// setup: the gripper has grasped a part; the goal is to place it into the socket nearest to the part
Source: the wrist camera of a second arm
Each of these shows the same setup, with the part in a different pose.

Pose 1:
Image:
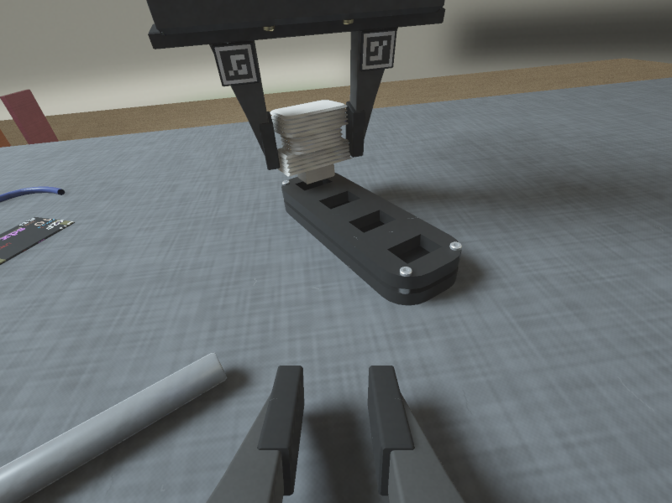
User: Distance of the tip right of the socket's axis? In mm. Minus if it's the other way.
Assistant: 2

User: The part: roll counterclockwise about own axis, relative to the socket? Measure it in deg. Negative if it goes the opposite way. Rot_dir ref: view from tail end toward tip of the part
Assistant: -1

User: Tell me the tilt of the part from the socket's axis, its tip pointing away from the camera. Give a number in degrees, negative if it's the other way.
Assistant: -1

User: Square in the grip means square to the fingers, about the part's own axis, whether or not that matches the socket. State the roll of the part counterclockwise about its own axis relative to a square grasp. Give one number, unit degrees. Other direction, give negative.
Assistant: 18

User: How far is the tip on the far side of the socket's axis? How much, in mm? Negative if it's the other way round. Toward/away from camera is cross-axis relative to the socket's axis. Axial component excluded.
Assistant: 2

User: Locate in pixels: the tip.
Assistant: [316, 177]

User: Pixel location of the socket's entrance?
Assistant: [313, 182]

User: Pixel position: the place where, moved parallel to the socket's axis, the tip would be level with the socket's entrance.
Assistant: [316, 181]

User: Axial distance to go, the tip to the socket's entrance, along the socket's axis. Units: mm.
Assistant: 3 mm

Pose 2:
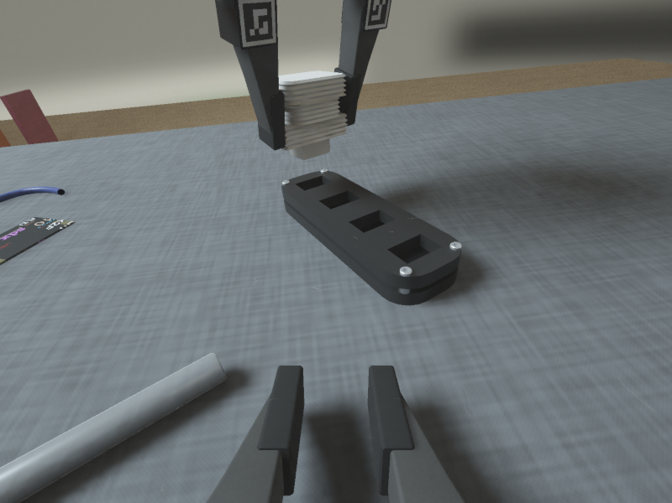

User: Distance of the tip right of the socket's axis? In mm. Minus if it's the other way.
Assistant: 0

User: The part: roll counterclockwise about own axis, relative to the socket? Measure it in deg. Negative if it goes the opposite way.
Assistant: 9

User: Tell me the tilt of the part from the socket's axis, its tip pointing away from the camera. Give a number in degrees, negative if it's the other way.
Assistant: -1

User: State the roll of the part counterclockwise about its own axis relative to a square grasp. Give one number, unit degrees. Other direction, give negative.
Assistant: 0

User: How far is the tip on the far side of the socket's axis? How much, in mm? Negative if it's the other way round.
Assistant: -2

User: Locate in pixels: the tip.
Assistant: [310, 154]

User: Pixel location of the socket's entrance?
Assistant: [313, 182]

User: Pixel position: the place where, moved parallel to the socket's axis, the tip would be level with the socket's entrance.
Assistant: [314, 184]

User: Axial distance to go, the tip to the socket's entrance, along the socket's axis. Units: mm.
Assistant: 19 mm

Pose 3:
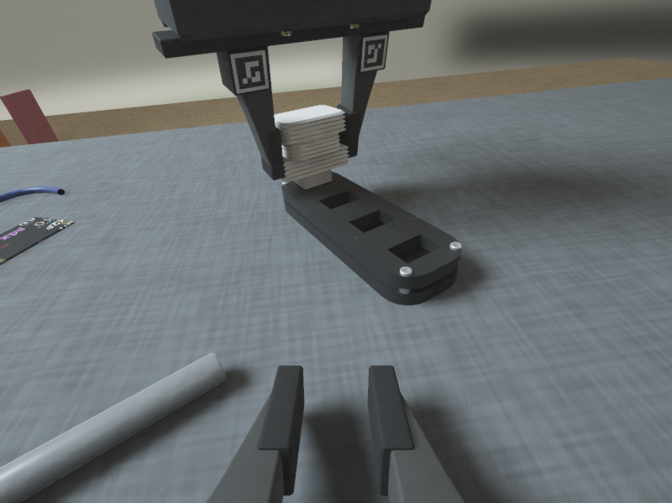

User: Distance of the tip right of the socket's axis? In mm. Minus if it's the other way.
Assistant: 0

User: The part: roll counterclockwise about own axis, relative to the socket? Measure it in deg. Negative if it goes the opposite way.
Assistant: 0

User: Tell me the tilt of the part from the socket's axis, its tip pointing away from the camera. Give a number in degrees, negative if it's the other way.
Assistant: 0

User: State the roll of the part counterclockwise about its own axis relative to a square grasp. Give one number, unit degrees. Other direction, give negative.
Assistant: 0

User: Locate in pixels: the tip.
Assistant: [313, 182]

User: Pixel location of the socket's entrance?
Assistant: [313, 182]

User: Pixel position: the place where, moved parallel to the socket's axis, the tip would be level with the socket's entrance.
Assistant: [313, 182]

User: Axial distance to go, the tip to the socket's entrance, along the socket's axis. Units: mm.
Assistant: 0 mm
